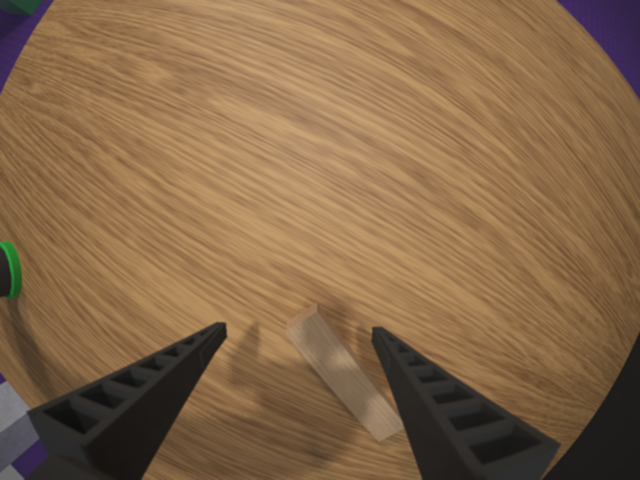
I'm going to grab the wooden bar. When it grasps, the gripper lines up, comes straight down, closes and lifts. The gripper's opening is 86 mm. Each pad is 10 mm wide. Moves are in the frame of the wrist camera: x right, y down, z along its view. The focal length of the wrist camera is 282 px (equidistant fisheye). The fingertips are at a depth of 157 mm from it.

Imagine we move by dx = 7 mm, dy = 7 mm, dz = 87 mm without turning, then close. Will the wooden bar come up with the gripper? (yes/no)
no

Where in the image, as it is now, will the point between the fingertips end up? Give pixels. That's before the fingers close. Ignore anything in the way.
[313, 309]
